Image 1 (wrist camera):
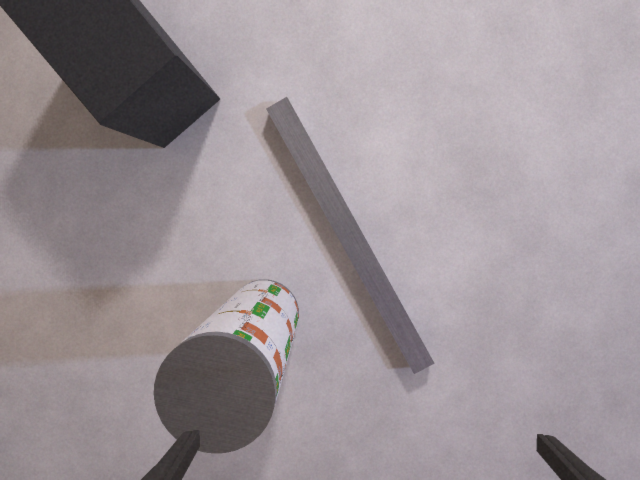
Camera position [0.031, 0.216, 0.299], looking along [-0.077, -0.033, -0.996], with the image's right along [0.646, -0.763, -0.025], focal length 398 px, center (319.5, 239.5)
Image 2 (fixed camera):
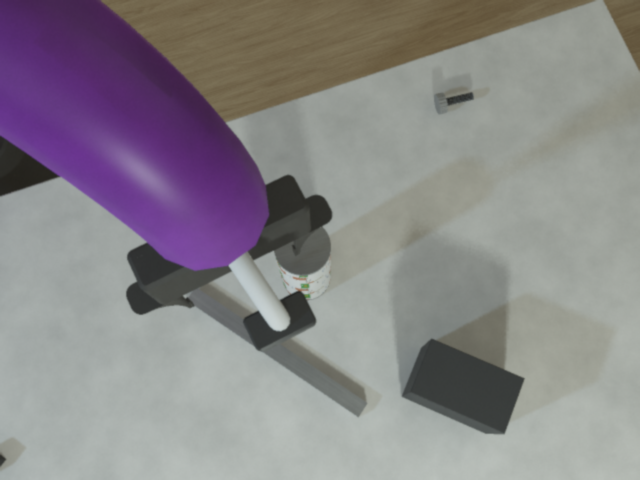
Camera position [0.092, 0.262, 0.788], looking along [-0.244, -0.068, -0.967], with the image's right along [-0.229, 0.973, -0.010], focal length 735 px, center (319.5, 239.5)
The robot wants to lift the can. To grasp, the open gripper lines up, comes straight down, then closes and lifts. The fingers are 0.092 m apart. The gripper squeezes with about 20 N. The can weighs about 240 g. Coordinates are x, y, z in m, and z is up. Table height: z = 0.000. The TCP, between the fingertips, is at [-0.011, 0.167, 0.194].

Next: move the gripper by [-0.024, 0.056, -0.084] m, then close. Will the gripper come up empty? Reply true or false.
true
